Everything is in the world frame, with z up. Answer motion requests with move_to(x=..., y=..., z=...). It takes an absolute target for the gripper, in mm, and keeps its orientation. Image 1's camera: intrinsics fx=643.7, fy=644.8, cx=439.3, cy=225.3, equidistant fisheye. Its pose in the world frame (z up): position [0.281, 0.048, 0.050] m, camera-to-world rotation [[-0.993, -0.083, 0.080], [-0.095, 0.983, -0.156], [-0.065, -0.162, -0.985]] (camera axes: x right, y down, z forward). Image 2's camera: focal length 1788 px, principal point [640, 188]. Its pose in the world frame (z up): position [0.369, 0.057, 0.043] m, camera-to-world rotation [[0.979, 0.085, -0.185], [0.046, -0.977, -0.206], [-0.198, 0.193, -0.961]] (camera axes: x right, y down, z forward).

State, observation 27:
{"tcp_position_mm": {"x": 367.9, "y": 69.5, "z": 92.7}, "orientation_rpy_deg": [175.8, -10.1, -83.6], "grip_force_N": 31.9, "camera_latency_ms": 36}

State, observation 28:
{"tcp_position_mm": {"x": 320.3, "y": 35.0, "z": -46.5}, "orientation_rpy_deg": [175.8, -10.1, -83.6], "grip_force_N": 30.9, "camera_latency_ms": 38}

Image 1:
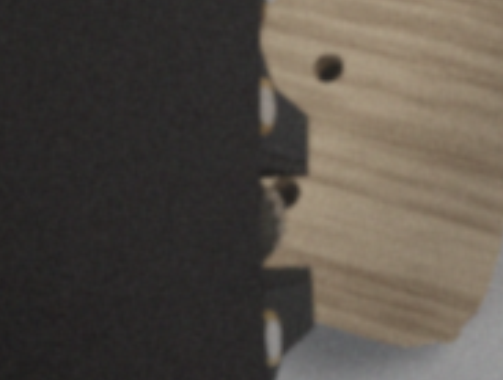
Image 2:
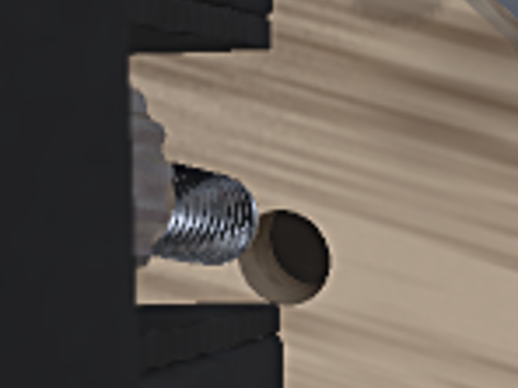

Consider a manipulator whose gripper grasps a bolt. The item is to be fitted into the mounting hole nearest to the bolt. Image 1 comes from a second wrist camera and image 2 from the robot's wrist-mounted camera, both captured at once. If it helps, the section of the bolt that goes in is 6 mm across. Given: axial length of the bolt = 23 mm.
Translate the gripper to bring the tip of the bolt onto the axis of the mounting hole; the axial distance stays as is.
move_to(x=321.0, y=30.5, z=-46.5)
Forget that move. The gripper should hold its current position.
move_to(x=320.3, y=35.0, z=-46.5)
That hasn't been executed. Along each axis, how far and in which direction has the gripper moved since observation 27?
{"x": -47.6, "y": -34.5, "z": -139.2}
